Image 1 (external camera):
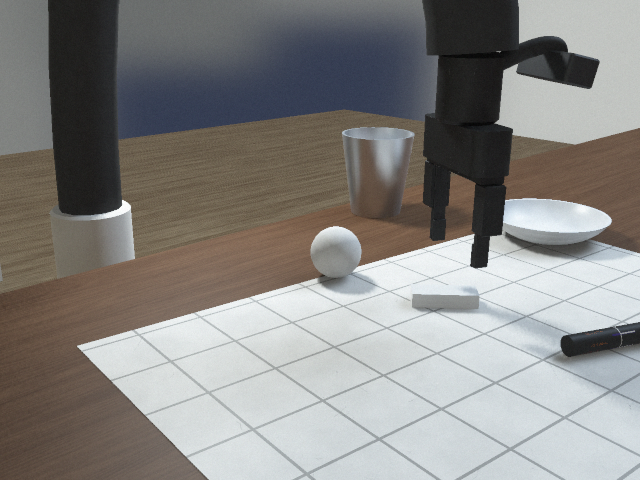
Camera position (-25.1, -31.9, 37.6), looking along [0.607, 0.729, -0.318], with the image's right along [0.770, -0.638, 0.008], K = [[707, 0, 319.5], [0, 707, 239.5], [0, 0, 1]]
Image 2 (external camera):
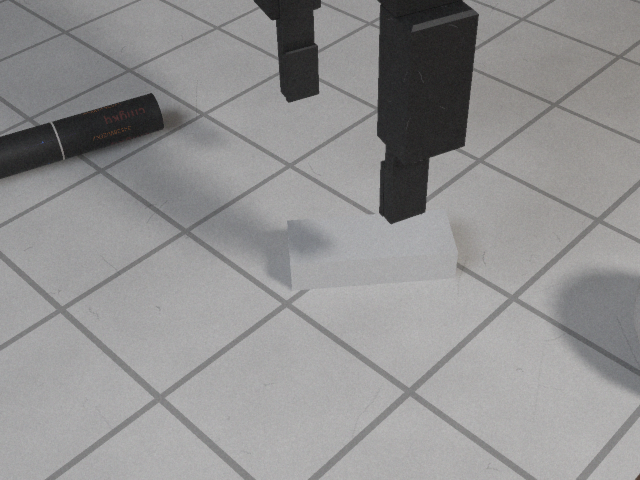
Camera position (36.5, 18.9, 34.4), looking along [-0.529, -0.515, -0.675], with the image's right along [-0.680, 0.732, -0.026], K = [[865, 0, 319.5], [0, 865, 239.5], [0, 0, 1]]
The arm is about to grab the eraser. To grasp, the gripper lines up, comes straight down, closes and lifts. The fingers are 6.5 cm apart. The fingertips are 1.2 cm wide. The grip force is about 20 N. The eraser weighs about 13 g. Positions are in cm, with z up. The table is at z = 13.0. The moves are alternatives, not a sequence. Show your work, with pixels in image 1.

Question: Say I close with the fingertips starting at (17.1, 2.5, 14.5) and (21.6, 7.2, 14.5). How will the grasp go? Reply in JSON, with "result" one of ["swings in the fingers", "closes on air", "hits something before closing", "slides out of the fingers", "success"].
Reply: Open fingertips: (446, 301) and (439, 272)
Their height above the table: 1.5 cm
Way in: clear.
Between the pads: nothing. They close 0.3 cm short of it.
Answer: {"result": "closes on air"}

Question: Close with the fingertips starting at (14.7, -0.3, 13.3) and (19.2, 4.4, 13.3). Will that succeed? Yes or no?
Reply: Open fingertips: (452, 334) and (444, 301)
Their height above the table: 0.3 cm
Way in: a finger hits the eraser at (438, 290).
Answer: No

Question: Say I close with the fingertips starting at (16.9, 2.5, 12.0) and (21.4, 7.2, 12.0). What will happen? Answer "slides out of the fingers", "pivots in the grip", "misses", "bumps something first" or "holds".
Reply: Open fingertips: (443, 330) and (436, 299)
Their height above the table: -1.0 cm
Way in: a finger hits the table at (451, 320).
Answer: bumps something first

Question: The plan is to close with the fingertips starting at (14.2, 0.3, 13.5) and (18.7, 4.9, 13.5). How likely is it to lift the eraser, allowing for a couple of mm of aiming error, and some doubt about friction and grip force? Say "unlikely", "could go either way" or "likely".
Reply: Open fingertips: (443, 331) and (436, 298)
Their height above the table: 0.5 cm
Way in: a finger hits the eraser at (430, 290).
Answer: unlikely
